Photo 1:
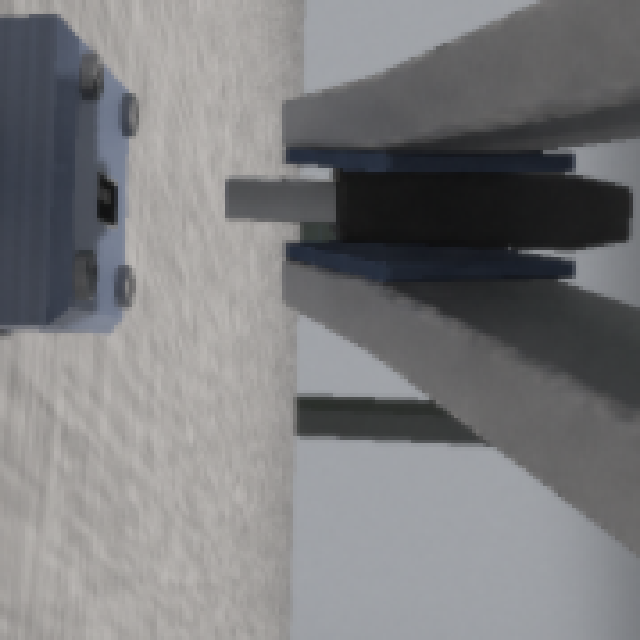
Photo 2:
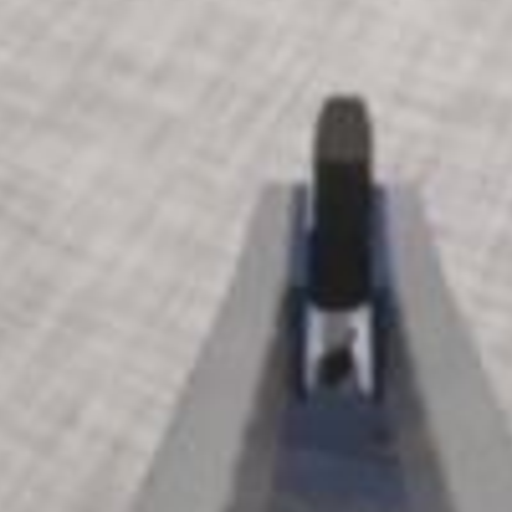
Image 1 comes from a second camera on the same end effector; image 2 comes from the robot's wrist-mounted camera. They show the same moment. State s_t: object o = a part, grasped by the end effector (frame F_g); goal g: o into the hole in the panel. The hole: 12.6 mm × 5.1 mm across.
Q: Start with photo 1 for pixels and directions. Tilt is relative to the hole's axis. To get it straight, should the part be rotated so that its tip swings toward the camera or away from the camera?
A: Away from the camera
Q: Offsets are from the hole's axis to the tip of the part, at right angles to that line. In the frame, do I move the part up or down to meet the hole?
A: down
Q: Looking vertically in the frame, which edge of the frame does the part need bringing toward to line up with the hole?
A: The bottom edge
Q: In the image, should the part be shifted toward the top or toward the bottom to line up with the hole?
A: Toward the bottom
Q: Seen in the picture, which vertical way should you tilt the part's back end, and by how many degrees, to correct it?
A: Up, 2°
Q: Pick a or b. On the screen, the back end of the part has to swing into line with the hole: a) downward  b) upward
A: b
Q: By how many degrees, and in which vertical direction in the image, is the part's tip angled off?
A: 2° up
